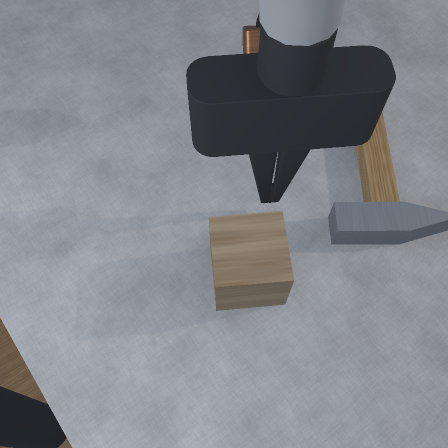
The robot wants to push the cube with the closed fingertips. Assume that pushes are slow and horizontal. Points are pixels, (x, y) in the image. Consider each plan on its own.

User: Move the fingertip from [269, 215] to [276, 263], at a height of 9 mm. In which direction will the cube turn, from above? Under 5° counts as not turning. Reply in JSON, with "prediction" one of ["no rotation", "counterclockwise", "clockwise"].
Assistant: {"prediction": "clockwise"}

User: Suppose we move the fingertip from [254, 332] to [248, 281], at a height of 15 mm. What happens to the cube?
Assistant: It slides along with almost no turn.

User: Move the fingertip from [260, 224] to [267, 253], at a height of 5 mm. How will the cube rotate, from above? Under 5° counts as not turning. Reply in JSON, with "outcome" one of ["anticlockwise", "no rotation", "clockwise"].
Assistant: {"outcome": "clockwise"}

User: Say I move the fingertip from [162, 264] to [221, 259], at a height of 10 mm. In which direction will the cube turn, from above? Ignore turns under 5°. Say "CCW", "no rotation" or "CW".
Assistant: CW

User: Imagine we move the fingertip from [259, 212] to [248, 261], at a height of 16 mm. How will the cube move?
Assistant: It slides along with almost no turn.

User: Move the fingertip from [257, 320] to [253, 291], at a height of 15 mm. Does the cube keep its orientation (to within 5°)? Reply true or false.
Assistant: true

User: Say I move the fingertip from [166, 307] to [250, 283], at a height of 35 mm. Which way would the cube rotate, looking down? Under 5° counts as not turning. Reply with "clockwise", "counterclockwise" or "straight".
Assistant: counterclockwise

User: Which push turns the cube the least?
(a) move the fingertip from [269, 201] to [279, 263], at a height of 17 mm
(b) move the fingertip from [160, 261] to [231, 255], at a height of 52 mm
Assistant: (b)

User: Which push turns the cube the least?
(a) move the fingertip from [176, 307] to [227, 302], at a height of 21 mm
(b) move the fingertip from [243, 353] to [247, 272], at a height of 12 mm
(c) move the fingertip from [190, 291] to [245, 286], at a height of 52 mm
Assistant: (b)
